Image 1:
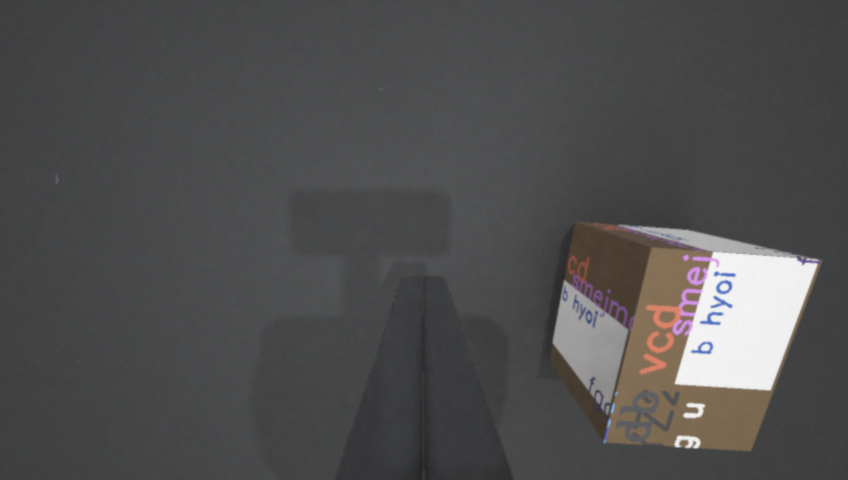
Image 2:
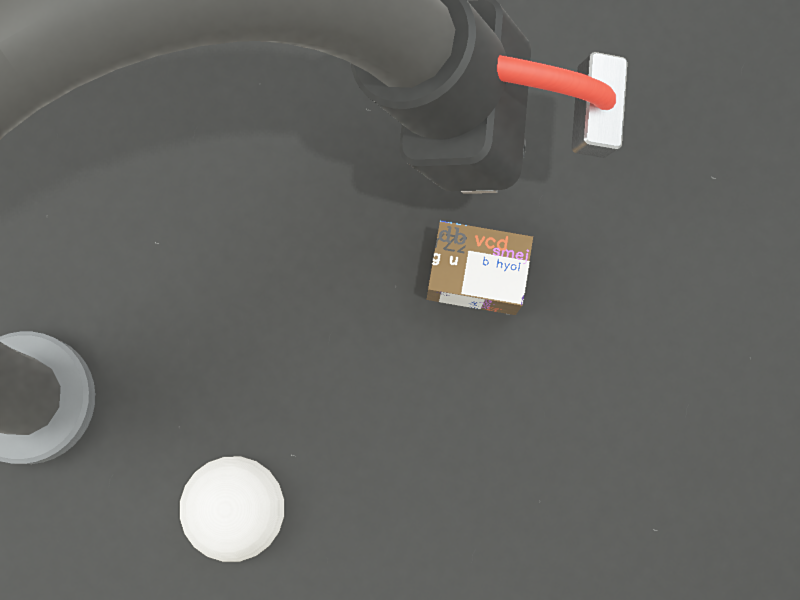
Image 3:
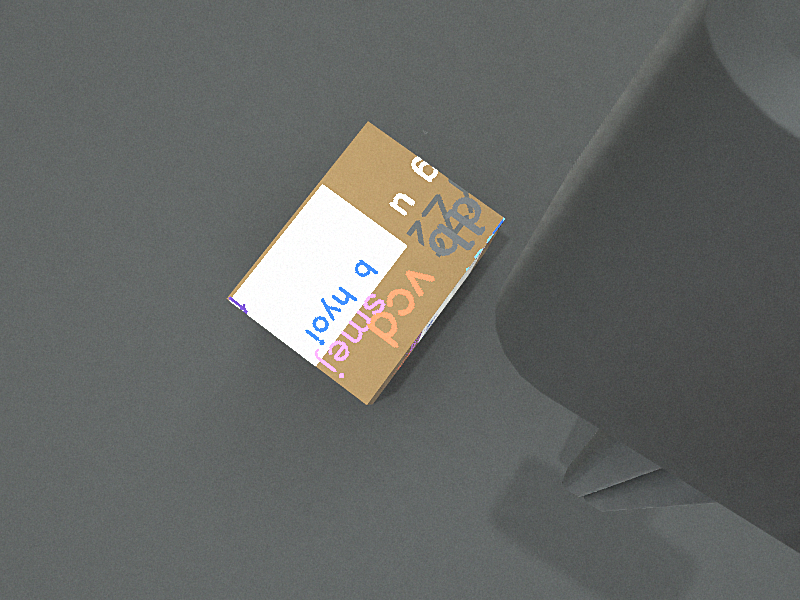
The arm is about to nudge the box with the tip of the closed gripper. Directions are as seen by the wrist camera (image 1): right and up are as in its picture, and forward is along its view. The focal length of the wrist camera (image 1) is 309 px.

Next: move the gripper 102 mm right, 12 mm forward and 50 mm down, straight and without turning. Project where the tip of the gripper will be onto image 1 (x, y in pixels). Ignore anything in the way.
(725, 426)

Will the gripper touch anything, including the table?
Yes.

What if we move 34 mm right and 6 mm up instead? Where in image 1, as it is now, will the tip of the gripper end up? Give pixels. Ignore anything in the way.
(537, 264)

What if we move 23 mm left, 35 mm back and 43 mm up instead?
(297, 78)

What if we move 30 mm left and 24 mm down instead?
(322, 362)

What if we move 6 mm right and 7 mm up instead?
(444, 260)
